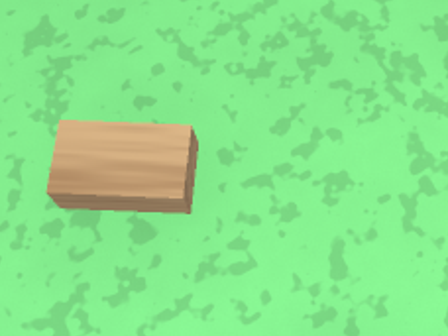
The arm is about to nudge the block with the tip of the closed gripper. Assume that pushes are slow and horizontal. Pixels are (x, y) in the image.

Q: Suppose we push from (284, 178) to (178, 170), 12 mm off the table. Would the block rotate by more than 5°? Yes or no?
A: No
